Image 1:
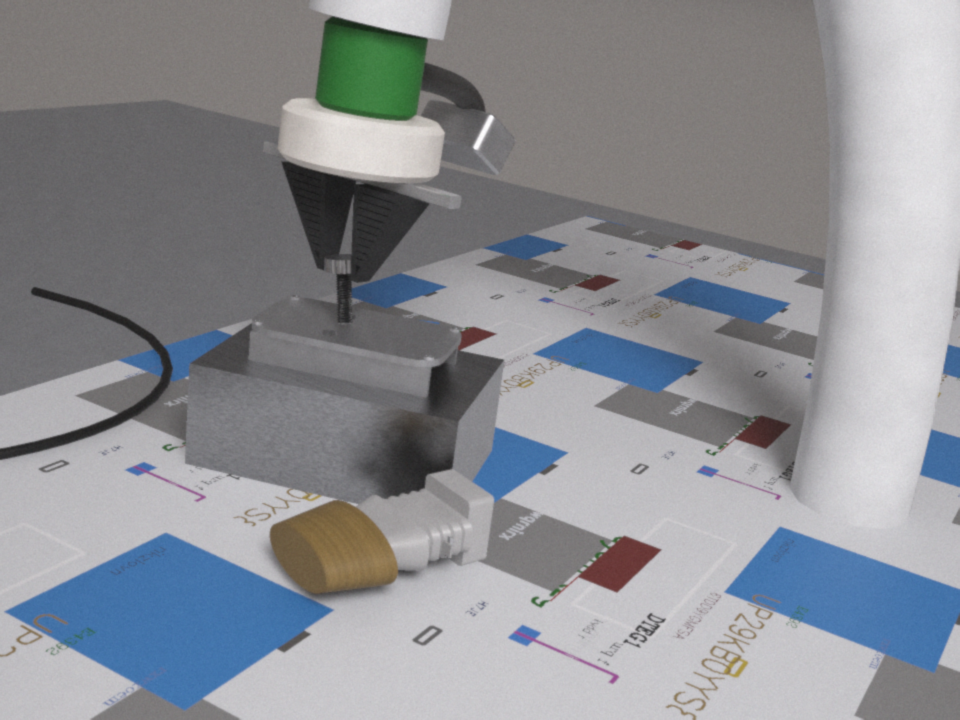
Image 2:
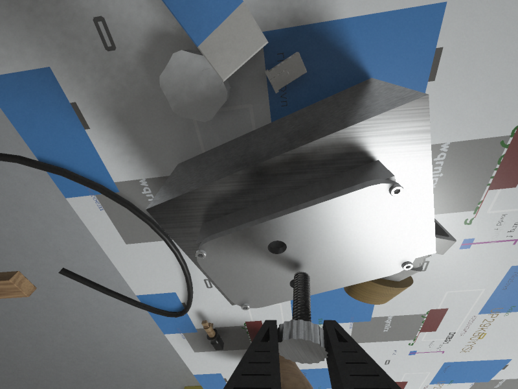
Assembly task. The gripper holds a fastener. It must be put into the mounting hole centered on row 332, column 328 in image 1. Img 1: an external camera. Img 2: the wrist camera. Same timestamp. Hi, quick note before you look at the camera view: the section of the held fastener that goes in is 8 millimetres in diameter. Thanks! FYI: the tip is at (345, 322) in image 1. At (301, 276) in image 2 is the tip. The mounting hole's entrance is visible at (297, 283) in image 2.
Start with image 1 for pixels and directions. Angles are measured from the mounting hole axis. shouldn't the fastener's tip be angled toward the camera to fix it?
no

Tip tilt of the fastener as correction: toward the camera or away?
As correction, the tip should be tilted 6° away from the camera.

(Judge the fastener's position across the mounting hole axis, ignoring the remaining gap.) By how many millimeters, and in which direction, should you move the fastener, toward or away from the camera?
7 mm toward the camera

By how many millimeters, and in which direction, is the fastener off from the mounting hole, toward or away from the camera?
7 mm away from the camera

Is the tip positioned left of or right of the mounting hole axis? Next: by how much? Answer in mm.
right, 8 mm

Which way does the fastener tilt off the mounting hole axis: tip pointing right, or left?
right

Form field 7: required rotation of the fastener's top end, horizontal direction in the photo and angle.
Right, 6°
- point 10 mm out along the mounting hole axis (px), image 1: (330, 313)
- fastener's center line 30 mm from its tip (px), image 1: (343, 263)
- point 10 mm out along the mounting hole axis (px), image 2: (300, 301)
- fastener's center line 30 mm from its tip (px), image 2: (301, 343)
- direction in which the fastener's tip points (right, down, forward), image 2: [0.16, -0.53, 0.83]
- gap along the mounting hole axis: 3 mm
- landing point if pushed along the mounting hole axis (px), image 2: (300, 270)
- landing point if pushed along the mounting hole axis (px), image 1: (344, 329)

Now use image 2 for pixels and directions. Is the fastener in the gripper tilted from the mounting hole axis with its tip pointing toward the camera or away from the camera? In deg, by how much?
away, 2 deg

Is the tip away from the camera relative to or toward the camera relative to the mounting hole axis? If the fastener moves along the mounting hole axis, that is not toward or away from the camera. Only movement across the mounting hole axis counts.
toward

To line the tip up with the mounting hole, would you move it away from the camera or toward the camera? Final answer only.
away
